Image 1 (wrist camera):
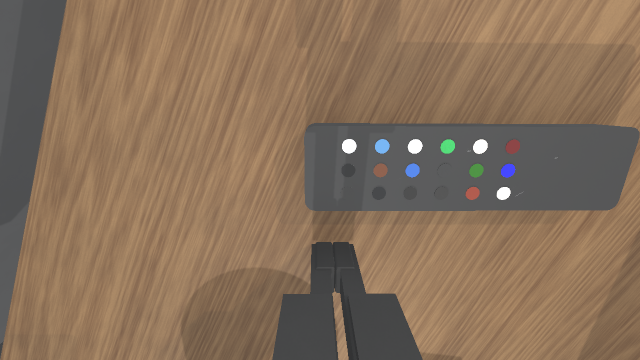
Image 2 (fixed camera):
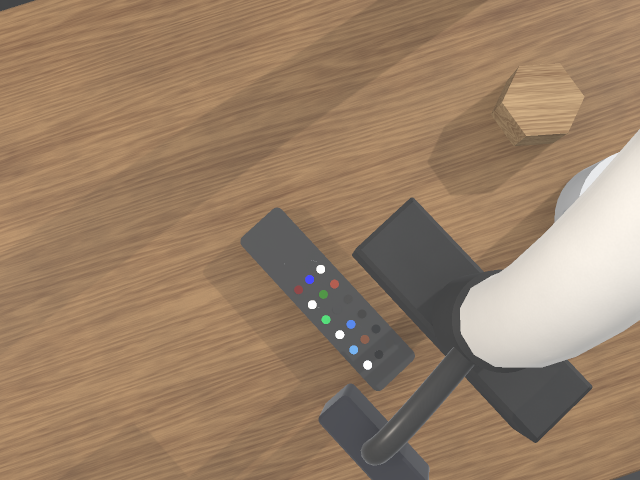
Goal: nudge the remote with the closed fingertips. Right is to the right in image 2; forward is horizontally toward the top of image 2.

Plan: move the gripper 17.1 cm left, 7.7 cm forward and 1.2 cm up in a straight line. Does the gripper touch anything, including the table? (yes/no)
yes
